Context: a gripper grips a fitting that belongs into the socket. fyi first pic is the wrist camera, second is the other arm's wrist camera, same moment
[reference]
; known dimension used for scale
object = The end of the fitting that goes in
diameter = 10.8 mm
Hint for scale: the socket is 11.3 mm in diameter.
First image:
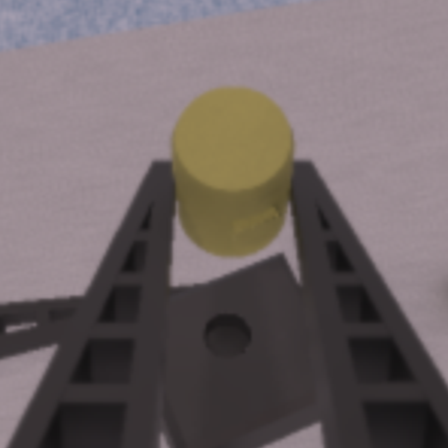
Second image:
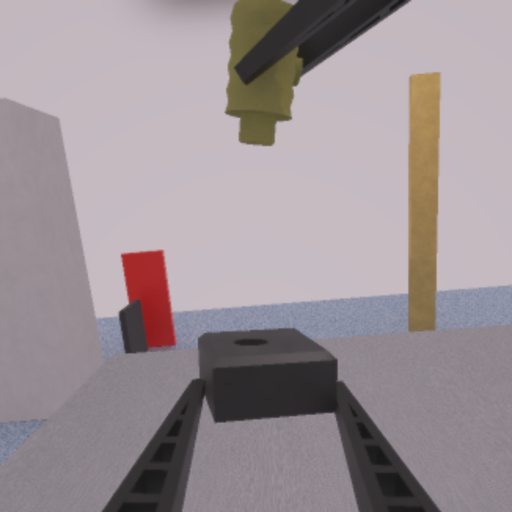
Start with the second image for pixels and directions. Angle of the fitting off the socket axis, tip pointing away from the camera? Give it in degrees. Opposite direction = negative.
+2
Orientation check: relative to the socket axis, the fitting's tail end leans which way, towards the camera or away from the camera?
Towards
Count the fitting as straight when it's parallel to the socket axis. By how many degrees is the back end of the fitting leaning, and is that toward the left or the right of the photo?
6°, toward the right.
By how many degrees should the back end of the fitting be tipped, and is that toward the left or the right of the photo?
6°, toward the left.
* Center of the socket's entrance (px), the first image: (227, 334)
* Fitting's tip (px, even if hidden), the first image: (231, 222)
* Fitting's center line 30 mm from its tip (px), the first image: (232, 150)
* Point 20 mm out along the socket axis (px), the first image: (228, 299)
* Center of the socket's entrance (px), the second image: (250, 341)
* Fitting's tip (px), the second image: (256, 143)
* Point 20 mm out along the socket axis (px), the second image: (249, 281)
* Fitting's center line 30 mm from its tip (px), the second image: (265, 28)
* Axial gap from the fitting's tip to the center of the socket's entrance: 60.9 mm
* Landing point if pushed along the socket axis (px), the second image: (259, 342)
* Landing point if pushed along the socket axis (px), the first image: (226, 346)
